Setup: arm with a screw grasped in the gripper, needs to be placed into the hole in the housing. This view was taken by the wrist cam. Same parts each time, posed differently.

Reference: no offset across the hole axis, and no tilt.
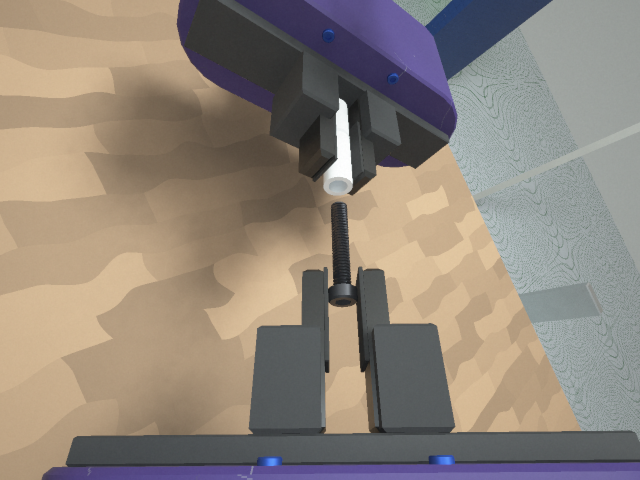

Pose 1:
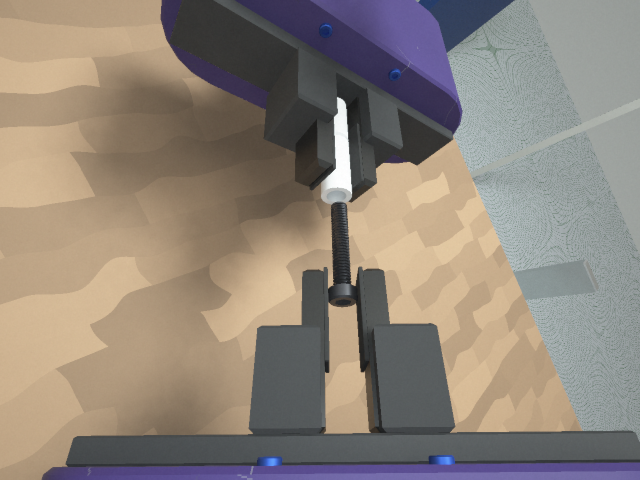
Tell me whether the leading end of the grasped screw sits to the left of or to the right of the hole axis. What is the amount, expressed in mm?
right, 0.7 mm
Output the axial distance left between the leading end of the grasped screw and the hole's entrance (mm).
2.0 mm

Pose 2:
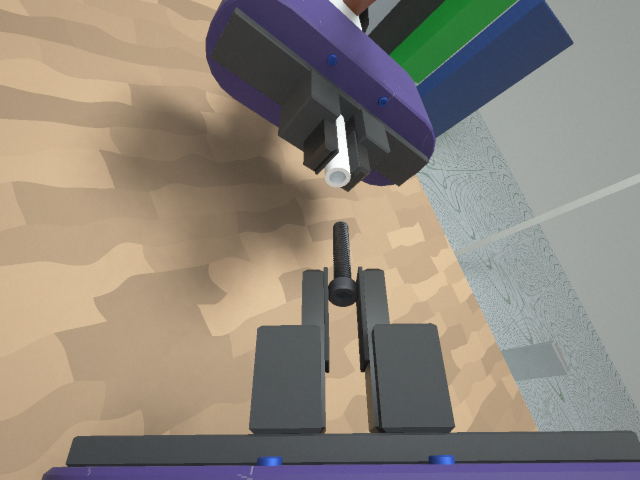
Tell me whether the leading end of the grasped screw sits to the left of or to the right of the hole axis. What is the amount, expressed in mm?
left, 0.4 mm
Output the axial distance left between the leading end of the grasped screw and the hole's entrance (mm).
27.2 mm

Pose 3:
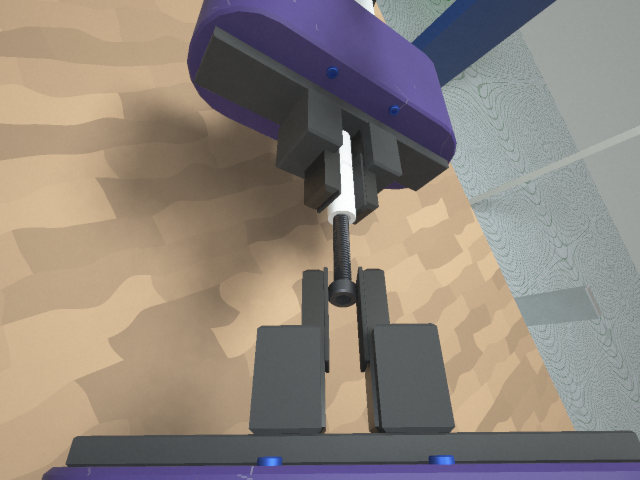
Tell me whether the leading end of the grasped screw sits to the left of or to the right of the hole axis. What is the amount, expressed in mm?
left, 0.4 mm
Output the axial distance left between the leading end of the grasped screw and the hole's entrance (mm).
3.1 mm
